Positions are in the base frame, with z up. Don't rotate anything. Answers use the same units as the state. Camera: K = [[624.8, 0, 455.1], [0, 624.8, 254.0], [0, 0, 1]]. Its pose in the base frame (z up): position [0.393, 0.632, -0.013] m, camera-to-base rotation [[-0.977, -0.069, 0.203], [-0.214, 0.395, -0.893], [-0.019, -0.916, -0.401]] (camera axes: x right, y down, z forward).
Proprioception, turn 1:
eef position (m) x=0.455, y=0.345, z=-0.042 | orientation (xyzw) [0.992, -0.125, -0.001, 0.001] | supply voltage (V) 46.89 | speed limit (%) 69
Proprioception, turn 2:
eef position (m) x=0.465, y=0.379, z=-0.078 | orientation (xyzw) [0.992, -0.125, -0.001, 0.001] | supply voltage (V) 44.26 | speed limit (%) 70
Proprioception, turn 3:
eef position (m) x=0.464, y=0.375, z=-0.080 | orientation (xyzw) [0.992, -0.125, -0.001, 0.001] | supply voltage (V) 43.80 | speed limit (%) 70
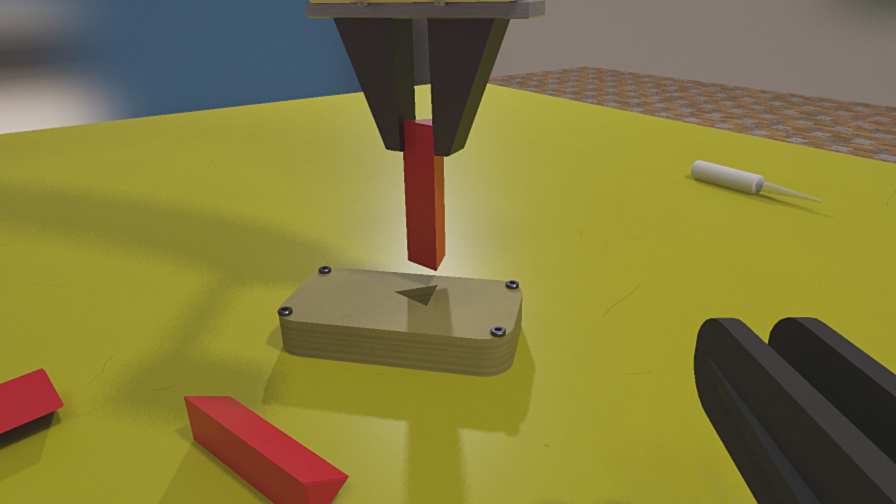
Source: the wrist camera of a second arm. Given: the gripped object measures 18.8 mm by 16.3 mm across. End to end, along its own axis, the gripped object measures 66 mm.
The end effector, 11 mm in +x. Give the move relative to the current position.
x=0.011, y=0.000, z=0.000
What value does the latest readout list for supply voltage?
43.80 V
